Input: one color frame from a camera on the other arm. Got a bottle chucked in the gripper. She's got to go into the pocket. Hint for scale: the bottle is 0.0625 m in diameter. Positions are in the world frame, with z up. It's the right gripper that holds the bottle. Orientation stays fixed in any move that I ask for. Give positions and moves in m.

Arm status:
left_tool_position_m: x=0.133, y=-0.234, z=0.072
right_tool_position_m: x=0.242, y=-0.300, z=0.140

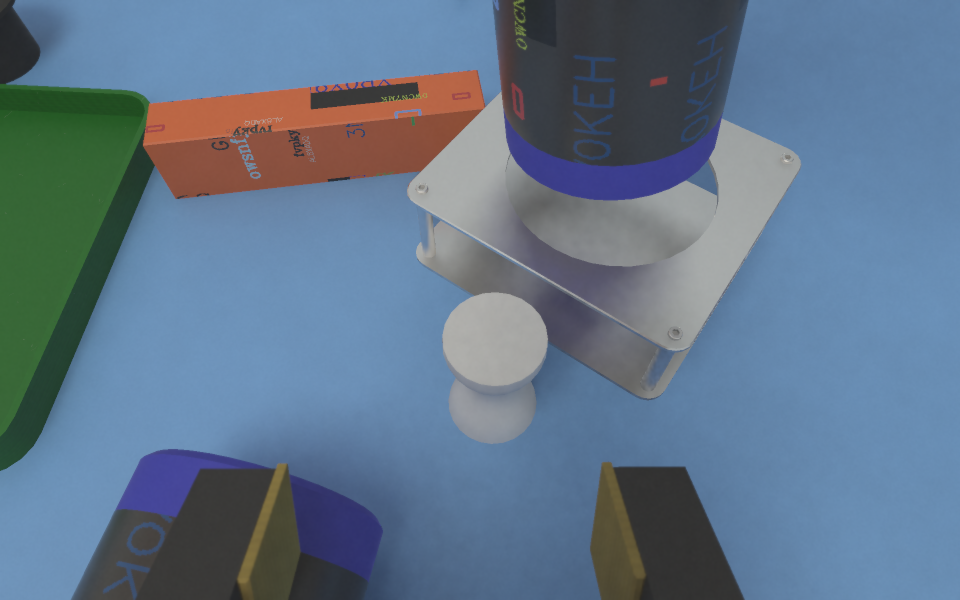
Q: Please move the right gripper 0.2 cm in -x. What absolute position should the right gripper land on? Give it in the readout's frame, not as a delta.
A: x=0.240, y=-0.300, z=0.140

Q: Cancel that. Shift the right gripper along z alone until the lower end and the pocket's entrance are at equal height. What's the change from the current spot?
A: x=0.000, y=0.000, z=-0.020
